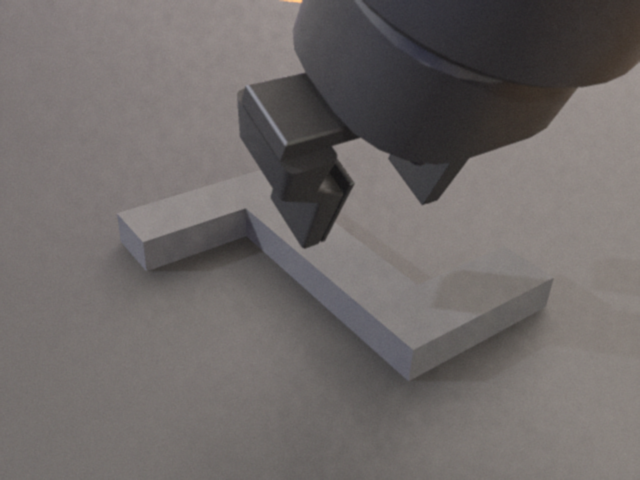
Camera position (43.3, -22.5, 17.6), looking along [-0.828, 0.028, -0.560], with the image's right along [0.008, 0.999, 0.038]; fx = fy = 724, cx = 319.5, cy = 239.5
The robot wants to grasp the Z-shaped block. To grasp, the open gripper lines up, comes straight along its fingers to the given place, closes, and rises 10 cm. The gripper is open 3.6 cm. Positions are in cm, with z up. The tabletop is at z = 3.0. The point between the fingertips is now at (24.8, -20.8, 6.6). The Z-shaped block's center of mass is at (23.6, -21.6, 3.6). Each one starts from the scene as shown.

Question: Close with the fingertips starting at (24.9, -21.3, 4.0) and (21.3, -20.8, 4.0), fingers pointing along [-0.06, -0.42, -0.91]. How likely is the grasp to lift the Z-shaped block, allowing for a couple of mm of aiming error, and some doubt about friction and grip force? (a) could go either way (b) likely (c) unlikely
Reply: c

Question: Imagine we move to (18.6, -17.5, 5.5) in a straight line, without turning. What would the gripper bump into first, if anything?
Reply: Nothing

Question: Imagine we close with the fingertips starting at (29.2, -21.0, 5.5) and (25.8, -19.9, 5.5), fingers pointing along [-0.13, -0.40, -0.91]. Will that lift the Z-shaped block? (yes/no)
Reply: no

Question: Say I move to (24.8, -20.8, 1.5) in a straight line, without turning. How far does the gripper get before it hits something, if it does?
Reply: About 3.4 cm

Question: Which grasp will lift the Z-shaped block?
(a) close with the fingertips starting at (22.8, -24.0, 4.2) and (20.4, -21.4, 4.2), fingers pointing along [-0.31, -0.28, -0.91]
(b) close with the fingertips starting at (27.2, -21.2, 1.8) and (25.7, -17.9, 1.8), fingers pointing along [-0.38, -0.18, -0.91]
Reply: (a)

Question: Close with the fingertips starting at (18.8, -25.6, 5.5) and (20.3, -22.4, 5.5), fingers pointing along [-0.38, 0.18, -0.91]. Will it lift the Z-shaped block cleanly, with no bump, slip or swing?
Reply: No.

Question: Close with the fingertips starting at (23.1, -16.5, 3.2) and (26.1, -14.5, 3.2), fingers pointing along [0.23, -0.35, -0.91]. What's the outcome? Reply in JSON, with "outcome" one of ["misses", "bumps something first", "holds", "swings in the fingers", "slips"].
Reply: {"outcome": "bumps something first"}
